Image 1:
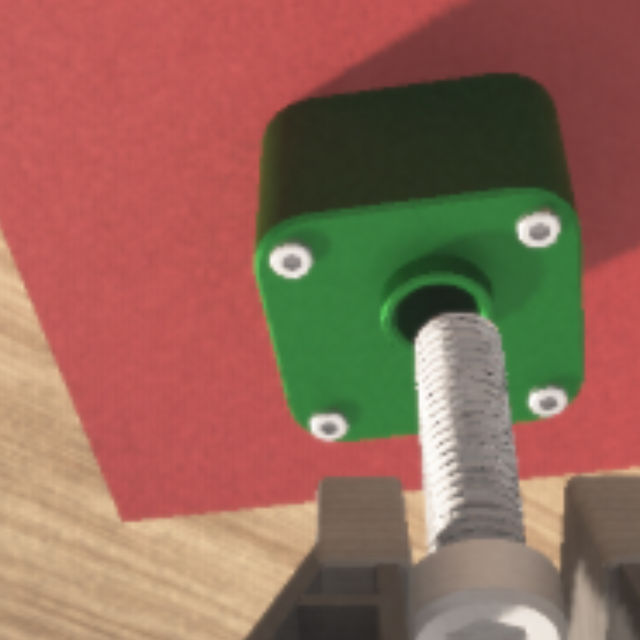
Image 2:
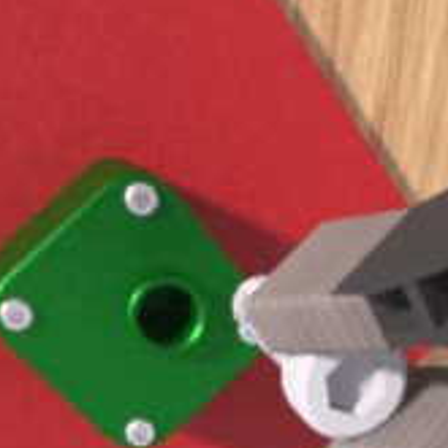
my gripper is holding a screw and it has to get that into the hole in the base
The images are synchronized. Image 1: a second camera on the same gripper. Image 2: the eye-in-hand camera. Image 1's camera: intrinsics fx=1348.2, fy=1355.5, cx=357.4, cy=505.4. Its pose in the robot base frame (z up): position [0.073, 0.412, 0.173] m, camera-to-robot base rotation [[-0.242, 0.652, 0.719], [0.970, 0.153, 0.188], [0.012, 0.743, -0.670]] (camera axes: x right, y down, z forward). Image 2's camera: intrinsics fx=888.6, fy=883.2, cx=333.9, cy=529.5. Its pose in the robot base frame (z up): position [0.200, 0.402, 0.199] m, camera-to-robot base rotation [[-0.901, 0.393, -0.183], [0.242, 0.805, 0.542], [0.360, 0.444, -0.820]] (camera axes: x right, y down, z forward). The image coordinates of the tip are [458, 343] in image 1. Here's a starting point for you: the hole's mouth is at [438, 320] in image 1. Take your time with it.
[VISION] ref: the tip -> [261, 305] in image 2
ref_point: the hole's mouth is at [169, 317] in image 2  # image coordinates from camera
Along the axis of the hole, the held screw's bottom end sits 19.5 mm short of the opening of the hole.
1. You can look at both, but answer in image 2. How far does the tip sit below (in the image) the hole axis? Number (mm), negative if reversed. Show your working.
Tip at [261, 305], hole at [169, 317]
Gap along the axis ≈ 19.5 mm
Pushed straight in, it lands at [230, 280]
Its miss has a component of 31.6 px up in the image
Scale that way ≈ 5.44 px/mm
Offset = 31.6 / 5.44 = 5.8 mm
=> -5.8
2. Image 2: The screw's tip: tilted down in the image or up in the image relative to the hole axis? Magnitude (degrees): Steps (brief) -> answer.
Tip at [261, 305]
30 mm back along its center line: [322, 357]
If it were straight, that would be at [324, 356]
The difference has a component of 1.2 px down in the image
At about 6.96 px/mm, that's 1.2 / 6.96 = 0.2 mm
Its back end leans asin(0.2 / 30) = 0° that way
=> 0°
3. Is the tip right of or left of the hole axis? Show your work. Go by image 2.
Tip at [261, 305], hole at [169, 317]
Gap along the axis ≈ 19.5 mm
Pushed straight in, it lands at [230, 280]
Its miss has a component of 63.0 px right
Scale that way ≈ 5.35 px/mm
Offset = 63.0 / 5.35 = 11.8 mm
=> Right
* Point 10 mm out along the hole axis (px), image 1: [442, 372]
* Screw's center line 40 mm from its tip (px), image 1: [484, 627]
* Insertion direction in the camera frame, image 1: [-0.01, -0.74, 0.67]
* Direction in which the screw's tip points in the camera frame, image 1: [-0.01, -0.75, 0.66]
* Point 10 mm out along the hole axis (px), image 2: [181, 331]
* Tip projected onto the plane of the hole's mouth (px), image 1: [448, 238]
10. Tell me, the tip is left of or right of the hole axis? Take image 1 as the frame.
Right
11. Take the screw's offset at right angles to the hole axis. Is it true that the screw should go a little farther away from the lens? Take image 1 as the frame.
Yes
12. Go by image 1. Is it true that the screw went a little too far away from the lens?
No
